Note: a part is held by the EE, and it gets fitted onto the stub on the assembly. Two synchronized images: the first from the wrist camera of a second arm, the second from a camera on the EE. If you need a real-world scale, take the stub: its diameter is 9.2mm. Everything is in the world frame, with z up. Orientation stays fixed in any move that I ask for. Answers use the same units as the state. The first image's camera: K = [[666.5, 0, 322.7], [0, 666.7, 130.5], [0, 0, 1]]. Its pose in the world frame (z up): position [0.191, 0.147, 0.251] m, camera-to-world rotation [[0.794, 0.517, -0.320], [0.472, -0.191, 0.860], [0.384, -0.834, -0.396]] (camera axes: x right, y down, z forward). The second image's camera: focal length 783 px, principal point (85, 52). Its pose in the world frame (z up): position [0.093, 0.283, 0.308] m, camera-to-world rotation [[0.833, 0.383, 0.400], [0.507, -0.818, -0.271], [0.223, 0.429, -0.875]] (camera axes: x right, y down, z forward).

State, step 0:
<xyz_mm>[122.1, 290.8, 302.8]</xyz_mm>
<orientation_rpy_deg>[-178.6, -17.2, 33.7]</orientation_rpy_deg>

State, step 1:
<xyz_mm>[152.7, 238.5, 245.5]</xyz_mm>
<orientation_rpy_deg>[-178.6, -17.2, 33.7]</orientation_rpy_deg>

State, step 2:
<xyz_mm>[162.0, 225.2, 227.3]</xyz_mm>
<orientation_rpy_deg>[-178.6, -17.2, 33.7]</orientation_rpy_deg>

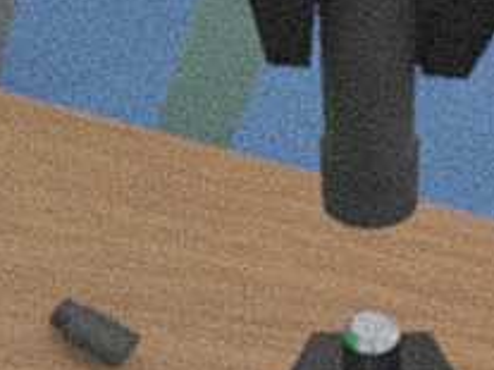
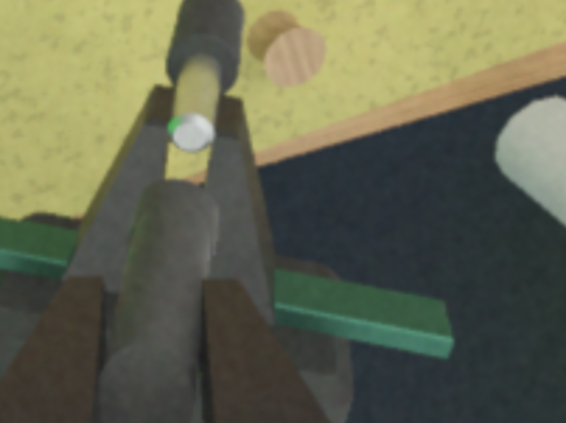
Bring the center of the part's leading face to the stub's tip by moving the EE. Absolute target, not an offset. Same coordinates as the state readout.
[170.3, 230.6, 205.9]

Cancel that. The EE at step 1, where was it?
[152.7, 238.5, 245.5]

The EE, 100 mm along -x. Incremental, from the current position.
[-100.0, 0.0, 0.0]
